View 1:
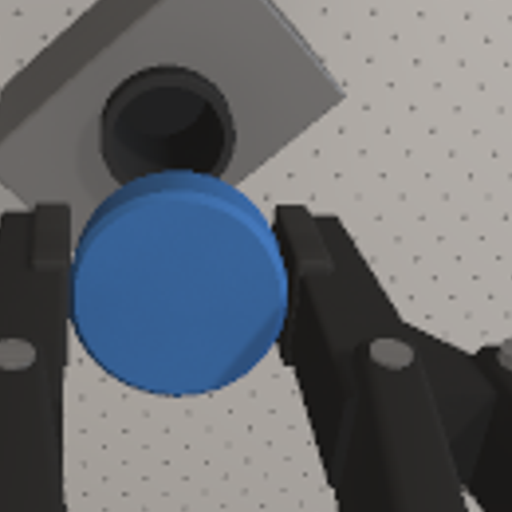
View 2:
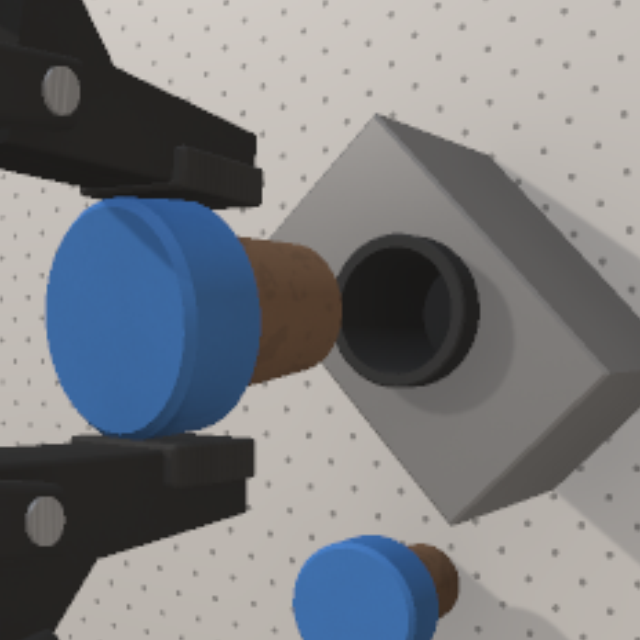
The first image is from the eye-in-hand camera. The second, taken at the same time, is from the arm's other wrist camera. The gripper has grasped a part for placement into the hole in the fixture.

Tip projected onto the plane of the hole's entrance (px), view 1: [165, 151]
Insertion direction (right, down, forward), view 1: [0.02, -0.47, 0.88]
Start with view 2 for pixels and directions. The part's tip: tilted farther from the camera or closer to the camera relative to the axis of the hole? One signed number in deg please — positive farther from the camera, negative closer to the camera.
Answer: -8
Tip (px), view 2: [292, 307]
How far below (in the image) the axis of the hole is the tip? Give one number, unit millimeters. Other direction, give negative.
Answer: 0.3
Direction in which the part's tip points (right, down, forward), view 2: [0.55, -0.02, 0.84]
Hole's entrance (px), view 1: [168, 140]
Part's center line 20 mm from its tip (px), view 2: [179, 315]
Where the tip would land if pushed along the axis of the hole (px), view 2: [405, 313]
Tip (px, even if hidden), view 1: [177, 225]
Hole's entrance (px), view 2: [393, 310]
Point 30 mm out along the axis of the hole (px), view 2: [285, 304]
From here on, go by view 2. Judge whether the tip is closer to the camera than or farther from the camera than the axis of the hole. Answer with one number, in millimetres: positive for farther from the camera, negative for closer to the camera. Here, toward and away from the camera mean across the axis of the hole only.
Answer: -2.2
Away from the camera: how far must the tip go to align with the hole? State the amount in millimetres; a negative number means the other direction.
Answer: 2.2
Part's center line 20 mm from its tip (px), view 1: [177, 271]
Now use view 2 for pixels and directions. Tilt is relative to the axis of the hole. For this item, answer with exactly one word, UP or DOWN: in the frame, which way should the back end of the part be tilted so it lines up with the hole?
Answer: UP
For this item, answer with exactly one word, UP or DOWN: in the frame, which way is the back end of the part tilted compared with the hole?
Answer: DOWN
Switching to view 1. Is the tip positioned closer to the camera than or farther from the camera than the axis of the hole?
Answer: Farther
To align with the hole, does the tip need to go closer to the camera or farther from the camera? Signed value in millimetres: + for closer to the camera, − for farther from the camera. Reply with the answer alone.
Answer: 2.0
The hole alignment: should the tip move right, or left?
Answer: Right
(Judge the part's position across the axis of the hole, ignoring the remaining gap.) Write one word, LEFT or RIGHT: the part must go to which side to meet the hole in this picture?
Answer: RIGHT
